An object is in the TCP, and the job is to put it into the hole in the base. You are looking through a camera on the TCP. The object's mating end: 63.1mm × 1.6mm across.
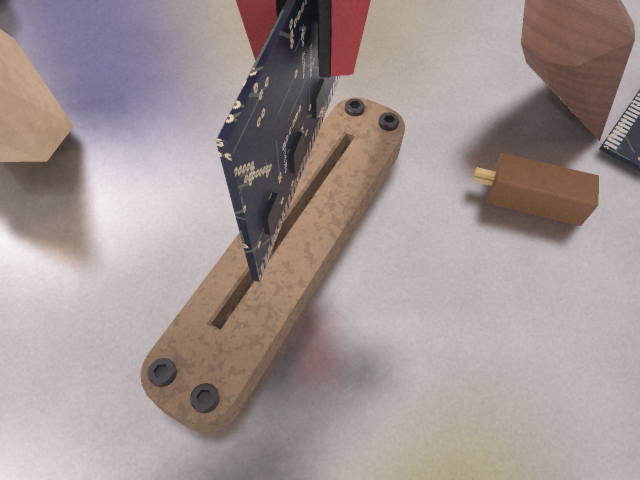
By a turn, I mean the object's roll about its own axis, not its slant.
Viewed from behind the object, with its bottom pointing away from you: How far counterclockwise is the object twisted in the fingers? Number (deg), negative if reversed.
-19

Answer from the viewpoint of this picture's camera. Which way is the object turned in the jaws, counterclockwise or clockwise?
Clockwise

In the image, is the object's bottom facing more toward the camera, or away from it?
Away

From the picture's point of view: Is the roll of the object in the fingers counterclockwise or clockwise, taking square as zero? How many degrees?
Clockwise, 19°
